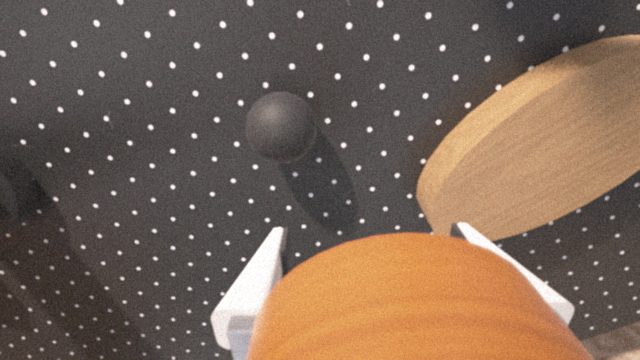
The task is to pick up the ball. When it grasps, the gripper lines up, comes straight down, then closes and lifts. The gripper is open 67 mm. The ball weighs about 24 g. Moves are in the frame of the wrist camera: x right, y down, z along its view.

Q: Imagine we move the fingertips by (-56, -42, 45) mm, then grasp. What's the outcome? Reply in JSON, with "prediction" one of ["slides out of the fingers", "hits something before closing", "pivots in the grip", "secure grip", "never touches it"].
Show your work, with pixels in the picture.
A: Open fingertips: (199, 149) and (316, 146)
Their height above the table: 39 mm
Way in: clear.
The fingers overlap it by 4 mm from their tips.
They meet a corner or a slope.
That's too steep for friction to hold.
Answer: {"prediction": "slides out of the fingers"}

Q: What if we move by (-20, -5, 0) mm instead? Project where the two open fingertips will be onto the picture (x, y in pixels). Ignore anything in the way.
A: (243, 227) and (402, 223)

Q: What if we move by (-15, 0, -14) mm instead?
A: (247, 247) and (425, 243)

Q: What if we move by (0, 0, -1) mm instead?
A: (289, 239) and (450, 235)
